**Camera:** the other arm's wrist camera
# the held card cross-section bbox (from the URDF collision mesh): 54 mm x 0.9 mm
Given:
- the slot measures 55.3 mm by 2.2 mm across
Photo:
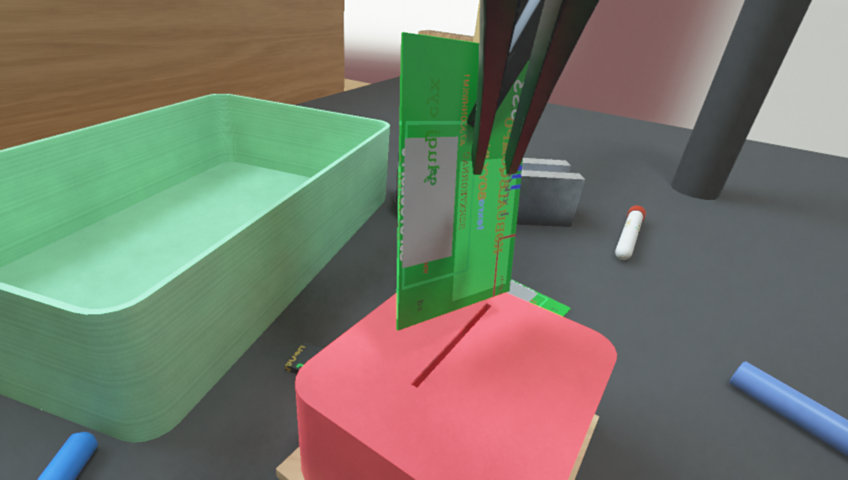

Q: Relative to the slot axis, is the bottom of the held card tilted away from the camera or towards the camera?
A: towards
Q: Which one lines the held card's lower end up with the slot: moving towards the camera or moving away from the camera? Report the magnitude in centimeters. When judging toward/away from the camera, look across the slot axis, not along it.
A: 0.06 cm towards
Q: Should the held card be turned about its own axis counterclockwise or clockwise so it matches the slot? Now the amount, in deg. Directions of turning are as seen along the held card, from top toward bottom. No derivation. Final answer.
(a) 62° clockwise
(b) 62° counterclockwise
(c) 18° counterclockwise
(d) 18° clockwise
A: c
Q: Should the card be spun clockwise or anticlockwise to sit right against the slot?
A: anticlockwise
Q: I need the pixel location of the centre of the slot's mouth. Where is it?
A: (456, 339)
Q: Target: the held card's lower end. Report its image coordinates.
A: (458, 309)
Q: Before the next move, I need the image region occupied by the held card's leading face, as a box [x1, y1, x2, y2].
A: [399, 291, 507, 330]
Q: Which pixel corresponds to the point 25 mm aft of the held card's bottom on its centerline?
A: (462, 241)
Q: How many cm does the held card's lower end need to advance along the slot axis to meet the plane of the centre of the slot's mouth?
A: 1.34 cm
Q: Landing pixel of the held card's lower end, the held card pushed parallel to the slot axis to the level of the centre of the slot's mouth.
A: (453, 337)
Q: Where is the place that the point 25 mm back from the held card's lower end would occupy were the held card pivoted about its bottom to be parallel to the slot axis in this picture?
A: (469, 248)
